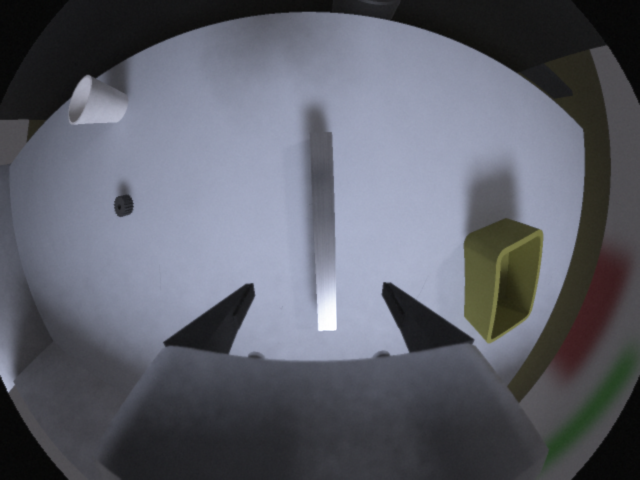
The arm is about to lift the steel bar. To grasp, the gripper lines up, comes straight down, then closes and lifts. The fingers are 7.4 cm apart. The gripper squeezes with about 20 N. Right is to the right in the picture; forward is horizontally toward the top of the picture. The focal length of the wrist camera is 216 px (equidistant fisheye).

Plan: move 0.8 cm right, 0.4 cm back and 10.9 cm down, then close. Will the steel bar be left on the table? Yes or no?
No
